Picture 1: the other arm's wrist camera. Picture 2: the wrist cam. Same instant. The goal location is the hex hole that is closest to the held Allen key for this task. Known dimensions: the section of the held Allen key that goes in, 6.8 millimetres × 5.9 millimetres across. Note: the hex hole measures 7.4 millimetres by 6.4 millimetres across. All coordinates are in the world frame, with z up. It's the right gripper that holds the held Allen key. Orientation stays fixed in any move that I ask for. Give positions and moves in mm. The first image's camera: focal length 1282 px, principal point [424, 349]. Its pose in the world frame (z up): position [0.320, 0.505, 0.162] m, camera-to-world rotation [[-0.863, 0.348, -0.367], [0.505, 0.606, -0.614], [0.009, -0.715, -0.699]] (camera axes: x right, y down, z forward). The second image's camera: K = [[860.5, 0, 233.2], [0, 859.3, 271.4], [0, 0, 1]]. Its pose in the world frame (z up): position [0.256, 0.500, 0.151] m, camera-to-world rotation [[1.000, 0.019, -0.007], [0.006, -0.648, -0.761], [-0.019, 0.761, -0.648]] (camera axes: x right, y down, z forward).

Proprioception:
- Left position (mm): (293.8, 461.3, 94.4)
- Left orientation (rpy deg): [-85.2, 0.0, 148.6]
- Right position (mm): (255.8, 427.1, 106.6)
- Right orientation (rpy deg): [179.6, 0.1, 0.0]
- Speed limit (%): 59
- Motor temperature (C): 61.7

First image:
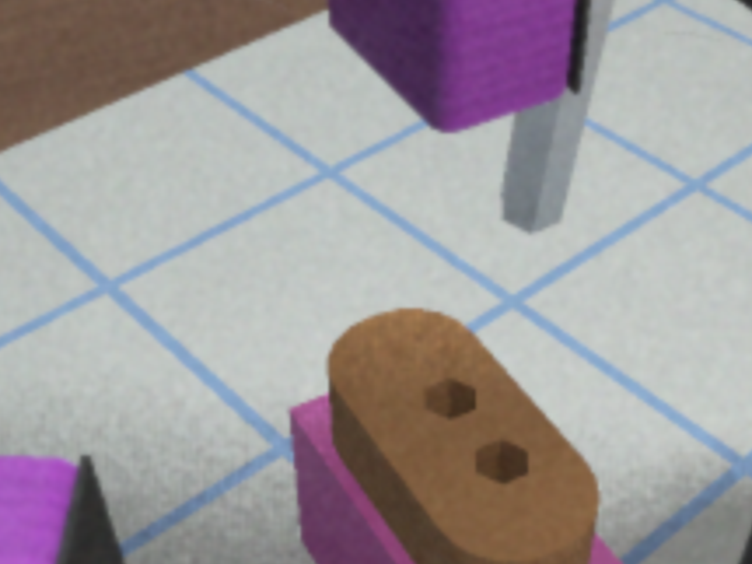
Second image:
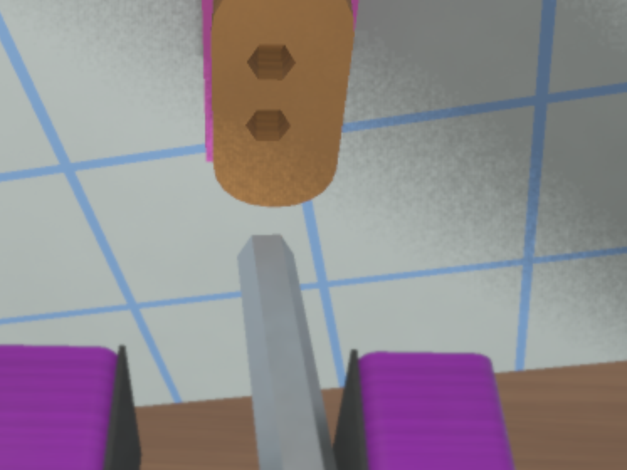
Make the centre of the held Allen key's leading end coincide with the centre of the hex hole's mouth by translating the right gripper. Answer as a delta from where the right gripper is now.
(1.1, 0.0, -38.1)

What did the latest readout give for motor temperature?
61.7 C

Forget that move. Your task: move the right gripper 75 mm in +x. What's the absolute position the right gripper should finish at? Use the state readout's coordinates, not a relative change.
(330.8, 427.1, 106.6)
